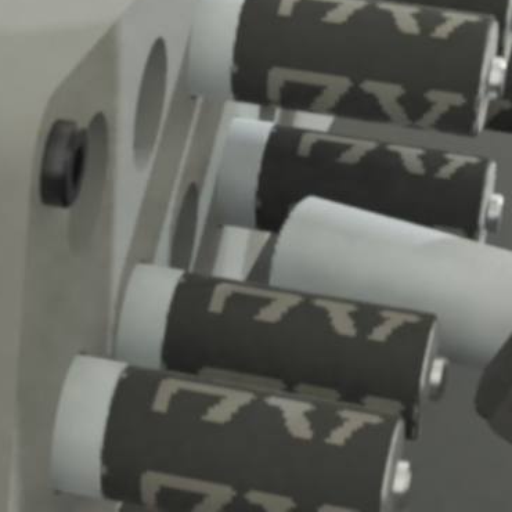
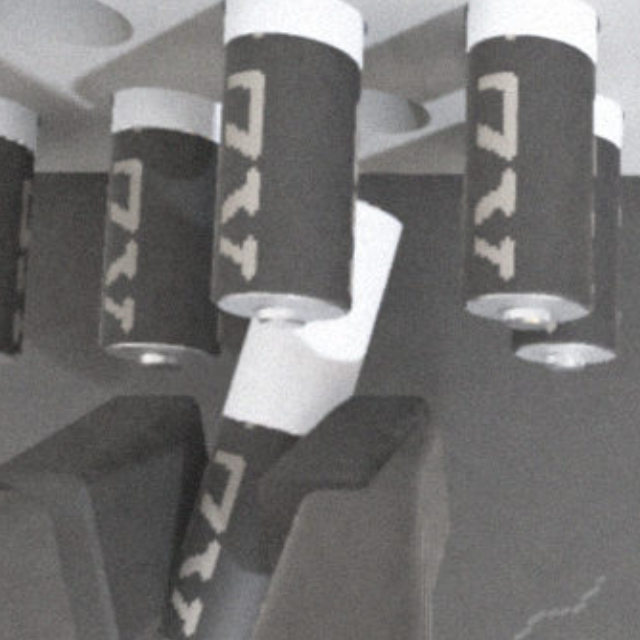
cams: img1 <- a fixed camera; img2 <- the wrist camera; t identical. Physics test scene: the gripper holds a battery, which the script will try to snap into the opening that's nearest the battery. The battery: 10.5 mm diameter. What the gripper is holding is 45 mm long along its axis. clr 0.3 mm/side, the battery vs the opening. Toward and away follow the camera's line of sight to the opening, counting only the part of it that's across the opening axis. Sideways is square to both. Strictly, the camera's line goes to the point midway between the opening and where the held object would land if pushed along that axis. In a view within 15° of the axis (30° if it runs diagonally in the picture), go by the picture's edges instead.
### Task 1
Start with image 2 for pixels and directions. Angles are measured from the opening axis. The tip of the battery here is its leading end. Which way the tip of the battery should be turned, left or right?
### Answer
It should be turned to the left.

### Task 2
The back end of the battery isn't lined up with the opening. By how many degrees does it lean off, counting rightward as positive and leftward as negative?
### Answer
-13°

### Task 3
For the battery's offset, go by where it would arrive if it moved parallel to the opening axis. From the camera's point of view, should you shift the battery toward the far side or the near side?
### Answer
The far side

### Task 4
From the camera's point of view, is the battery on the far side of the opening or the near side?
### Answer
The near side

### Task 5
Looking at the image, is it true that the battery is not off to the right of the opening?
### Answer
Yes

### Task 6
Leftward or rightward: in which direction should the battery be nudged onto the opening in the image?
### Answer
Rightward

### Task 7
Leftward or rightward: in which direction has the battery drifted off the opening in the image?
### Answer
Leftward

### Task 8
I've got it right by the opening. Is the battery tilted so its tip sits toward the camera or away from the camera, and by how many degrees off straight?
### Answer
Tip toward the camera, 6°

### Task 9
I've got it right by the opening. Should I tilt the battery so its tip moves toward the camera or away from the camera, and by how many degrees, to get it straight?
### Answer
Tip away from the camera, 6°
